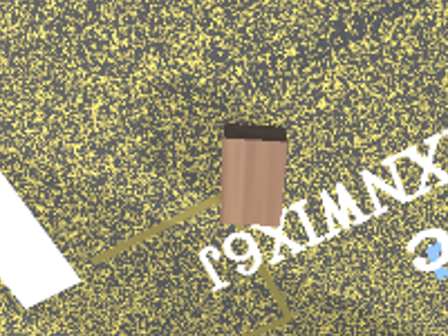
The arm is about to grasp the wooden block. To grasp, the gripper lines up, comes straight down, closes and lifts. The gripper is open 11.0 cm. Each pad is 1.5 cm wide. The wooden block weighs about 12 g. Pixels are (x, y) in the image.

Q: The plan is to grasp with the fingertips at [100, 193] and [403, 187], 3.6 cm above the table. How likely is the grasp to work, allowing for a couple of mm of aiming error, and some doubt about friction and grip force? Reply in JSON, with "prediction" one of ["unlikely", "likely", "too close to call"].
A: {"prediction": "unlikely"}
